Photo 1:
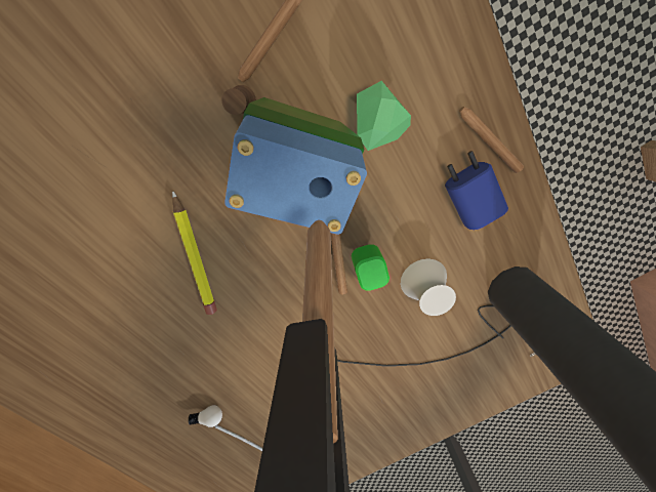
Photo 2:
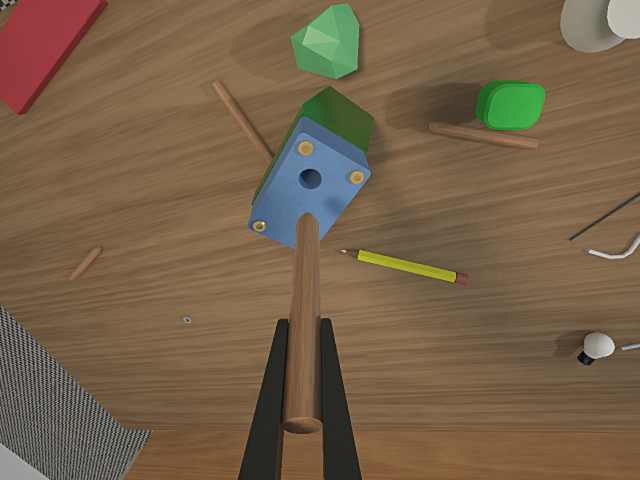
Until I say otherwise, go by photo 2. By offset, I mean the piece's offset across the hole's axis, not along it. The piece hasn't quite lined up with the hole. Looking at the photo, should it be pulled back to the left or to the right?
It should be pulled back to the right.
